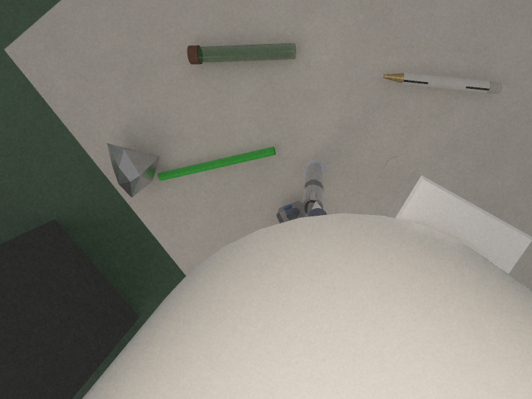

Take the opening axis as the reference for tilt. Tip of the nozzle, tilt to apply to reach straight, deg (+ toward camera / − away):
4°

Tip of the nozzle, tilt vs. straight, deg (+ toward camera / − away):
-4°

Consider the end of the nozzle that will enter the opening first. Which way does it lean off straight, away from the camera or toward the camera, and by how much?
Away from the camera, 4°

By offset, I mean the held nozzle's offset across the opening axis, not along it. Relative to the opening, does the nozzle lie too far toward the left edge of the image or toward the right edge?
It lies too far toward the right edge.

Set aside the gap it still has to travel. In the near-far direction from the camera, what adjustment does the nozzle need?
Move it farther from the camera.

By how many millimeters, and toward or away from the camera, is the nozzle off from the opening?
4.4 mm toward the camera.

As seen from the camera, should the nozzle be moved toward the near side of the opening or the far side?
far
